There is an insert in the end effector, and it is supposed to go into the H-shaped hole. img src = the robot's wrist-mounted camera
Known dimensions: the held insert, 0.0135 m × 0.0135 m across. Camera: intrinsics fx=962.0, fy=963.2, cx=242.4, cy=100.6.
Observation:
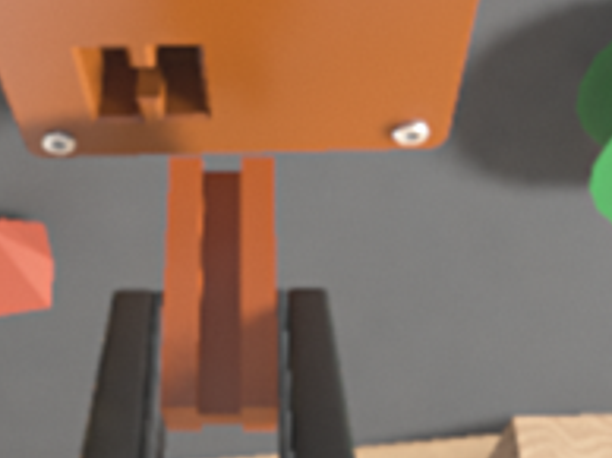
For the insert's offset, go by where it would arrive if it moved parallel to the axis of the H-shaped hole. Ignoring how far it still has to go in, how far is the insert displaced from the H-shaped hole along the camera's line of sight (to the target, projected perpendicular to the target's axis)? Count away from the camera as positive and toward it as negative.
+9 mm

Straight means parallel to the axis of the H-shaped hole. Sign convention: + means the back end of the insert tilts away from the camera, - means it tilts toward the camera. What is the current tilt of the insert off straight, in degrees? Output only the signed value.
+7

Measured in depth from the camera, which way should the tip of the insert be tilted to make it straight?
Away from the camera

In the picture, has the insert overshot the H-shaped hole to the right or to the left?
It has overshot to the right.
